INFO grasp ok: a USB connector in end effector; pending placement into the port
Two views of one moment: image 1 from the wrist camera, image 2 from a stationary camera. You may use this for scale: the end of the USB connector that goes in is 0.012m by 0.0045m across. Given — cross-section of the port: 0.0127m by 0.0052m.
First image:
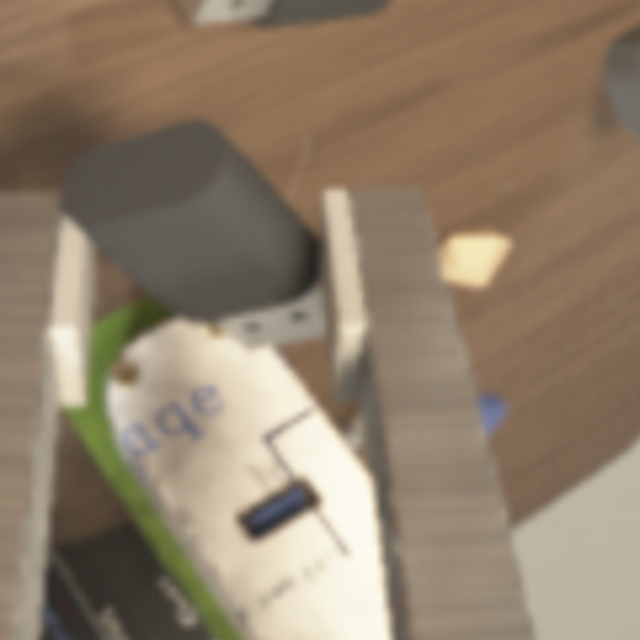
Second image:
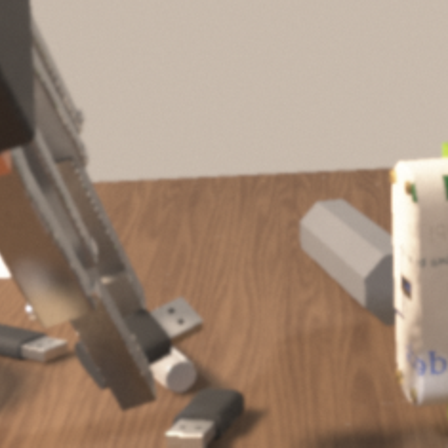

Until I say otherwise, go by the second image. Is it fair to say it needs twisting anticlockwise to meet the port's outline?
Yes
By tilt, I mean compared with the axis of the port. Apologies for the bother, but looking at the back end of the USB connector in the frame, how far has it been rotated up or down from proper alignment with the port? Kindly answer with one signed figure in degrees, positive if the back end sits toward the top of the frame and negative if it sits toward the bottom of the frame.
-20°
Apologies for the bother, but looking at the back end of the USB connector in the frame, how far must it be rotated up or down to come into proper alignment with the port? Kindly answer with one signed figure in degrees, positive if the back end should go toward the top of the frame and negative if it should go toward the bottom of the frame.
+20°
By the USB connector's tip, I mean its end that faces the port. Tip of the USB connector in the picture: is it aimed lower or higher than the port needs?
higher
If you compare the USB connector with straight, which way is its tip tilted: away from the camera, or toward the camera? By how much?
Away from the camera, 17 degrees
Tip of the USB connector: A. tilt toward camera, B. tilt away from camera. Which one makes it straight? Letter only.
A
